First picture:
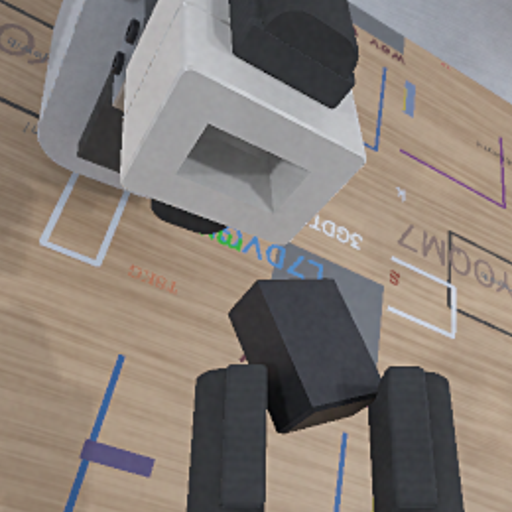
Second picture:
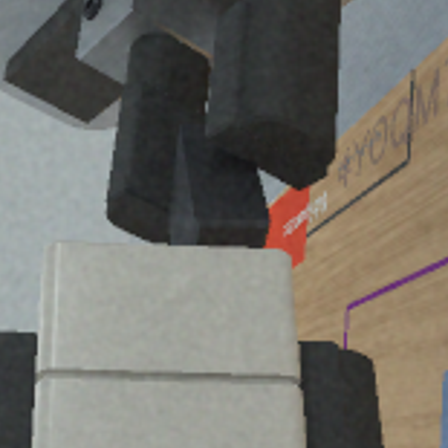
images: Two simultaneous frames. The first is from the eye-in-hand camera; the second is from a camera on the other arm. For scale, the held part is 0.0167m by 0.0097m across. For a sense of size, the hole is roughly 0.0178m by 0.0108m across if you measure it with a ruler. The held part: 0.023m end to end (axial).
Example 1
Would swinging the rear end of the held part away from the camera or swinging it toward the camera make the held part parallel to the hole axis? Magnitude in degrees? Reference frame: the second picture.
Toward, 20 degrees
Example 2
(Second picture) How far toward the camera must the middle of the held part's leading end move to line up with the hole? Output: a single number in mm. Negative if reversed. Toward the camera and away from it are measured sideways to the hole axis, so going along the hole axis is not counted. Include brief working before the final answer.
The second picture: leading end at (223, 273), hole at (154, 313)
The first picture: leading end at (280, 292), hole at (244, 173)
Let g be the gap along the axis, d the offset away from the second picture's camera, and s the offset to the right in the second picture
s ≈ 8.4 mm
In the second picture it looks 5.2 mm out along the axis: 0.9 g - 0.43 d + 0.02 s = 5.2
In the first picture it looks 19.4 mm out along the axis: 0.69 g + 0.48 d + 0.54 s = 19.4
Solving: g = 12.1 mm, d = 13.6 mm
=> 13.6
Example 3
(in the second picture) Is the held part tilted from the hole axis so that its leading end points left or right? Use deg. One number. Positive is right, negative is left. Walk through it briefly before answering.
Leading end at (223, 273)
20 mm back along its center line: (207, 182)
If it were straight, that would be at (218, 147)
The difference has a component of 10.9 px left
At about 7.0 px/mm, that's 10.9 / 7.0 = 1.6 mm
Its rear end leans asin(1.6 / 20) = 5° that way, so its leading end points right
=> 5
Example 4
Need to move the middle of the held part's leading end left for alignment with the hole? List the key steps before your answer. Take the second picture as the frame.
Leading end at (223, 273), hole at (154, 313)
Gap along the axis ≈ 12.0 mm
Pushed straight in, it lands at (227, 357)
Its miss has a component of 71.4 px right
Scale that way ≈ 8.47 px/mm
Offset = 71.4 / 8.47 = 8.4 mm
=> Yes
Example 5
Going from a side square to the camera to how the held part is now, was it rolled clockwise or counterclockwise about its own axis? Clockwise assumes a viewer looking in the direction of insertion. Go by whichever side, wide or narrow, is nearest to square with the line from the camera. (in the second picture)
Counterclockwise
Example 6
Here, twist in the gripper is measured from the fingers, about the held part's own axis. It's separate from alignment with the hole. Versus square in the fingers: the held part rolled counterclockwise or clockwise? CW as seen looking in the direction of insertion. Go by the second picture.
Clockwise
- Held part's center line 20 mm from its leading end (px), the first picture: (328, 399)
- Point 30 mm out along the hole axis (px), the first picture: (257, 340)
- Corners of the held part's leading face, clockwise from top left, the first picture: (256, 280), (327, 278), (300, 303), (231, 308)
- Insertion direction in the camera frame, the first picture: [-0.10, -0.88, 0.47]
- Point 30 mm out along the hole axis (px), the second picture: (153, 98)
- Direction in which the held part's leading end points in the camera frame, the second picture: [0.04, 0.72, -0.69]
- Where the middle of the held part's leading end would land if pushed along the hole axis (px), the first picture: (274, 237)
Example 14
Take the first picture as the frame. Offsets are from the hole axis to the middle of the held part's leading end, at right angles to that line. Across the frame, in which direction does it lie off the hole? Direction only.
right
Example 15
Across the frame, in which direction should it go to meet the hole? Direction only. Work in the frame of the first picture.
left
